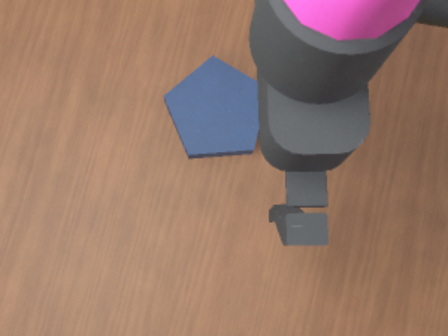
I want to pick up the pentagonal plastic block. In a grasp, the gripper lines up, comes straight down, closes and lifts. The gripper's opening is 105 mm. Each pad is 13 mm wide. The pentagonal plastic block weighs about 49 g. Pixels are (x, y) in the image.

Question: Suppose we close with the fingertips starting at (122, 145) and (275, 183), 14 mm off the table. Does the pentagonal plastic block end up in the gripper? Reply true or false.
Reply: false
